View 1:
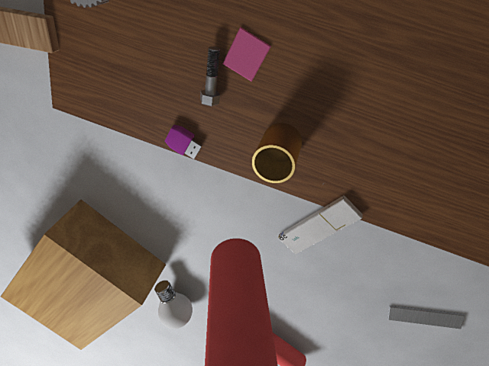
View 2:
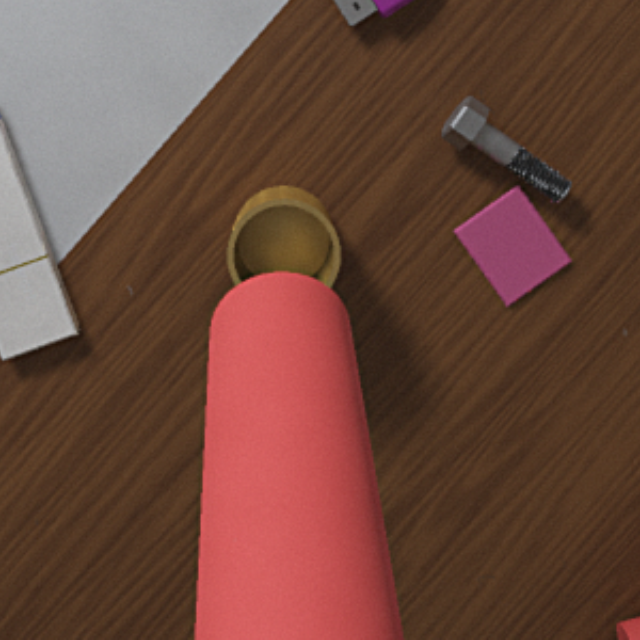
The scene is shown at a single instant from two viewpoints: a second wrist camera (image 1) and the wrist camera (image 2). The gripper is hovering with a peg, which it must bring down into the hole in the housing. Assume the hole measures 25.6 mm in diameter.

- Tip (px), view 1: [235, 259]
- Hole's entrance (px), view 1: [273, 164]
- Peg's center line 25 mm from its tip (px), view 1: [237, 294]
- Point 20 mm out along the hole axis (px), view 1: [266, 181]
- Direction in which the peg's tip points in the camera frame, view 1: [-0.05, -0.40, 0.92]
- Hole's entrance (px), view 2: [283, 255]
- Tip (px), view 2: [280, 332]
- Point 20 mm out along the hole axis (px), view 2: [284, 269]
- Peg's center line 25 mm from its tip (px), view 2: [286, 430]
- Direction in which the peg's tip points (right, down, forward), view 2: [-0.05, -0.40, 0.92]
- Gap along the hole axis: 87.6 mm
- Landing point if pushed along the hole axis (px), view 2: [281, 251]
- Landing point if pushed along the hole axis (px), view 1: [272, 166]

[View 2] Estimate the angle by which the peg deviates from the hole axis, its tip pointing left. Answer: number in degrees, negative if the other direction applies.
+2.0

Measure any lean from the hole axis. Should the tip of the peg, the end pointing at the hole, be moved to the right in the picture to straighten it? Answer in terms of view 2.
Yes

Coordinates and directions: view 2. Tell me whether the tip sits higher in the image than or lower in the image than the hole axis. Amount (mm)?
1.0 mm higher

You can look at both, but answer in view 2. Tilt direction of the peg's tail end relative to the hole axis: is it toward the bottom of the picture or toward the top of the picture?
Down

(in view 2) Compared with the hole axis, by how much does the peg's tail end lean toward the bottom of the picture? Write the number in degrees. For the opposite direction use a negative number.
+20.8
